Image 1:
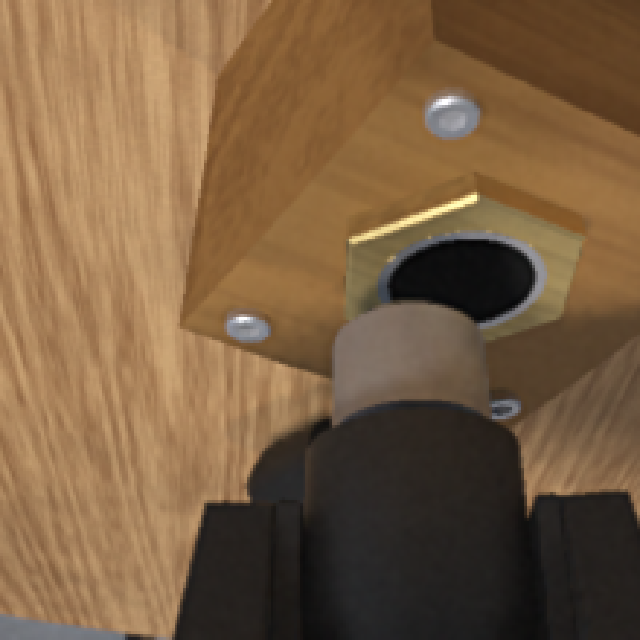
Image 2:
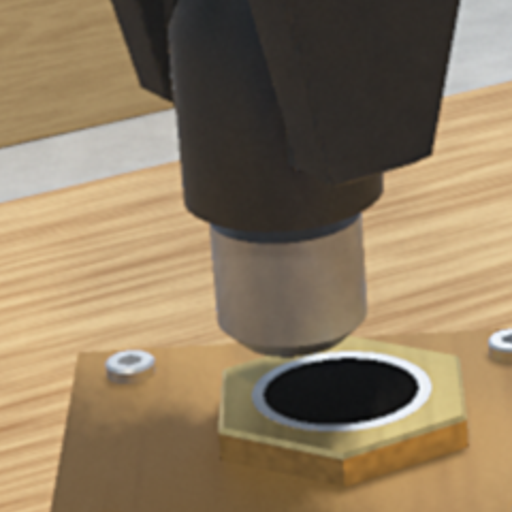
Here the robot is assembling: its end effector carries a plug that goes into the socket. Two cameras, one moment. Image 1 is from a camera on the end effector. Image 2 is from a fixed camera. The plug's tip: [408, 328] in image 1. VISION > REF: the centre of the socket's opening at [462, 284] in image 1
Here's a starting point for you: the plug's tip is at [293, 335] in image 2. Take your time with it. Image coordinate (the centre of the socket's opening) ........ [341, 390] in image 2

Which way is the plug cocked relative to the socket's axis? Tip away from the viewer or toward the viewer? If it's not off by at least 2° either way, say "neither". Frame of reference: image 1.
neither
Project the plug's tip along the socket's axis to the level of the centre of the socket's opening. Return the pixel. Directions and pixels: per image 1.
[406, 294]
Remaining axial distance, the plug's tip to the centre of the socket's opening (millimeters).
4.1 mm
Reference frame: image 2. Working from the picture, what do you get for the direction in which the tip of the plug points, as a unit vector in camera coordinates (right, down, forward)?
[0.08, 0.93, 0.36]
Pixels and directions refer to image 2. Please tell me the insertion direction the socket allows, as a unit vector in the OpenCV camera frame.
[0.08, 0.93, 0.36]
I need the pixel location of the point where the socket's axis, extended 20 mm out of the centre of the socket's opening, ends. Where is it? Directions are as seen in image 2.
[327, 185]
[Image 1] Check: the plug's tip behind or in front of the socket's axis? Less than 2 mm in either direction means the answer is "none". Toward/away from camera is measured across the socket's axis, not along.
none
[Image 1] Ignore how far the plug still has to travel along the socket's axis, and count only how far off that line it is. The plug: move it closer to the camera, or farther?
Closer
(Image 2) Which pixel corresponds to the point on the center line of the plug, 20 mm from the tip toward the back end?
[278, 130]
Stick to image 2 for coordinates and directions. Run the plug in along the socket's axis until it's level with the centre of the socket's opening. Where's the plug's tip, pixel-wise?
[296, 375]
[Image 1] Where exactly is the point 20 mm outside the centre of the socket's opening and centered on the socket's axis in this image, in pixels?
[479, 468]
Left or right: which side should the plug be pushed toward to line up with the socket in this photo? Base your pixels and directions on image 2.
right
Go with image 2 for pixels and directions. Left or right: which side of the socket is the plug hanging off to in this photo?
left
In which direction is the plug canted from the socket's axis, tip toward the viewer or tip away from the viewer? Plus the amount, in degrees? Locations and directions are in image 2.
0°
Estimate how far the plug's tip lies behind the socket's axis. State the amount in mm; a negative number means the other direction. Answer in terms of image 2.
3.8
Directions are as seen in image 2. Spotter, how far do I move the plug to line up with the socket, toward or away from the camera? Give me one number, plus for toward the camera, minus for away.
+3.8 mm
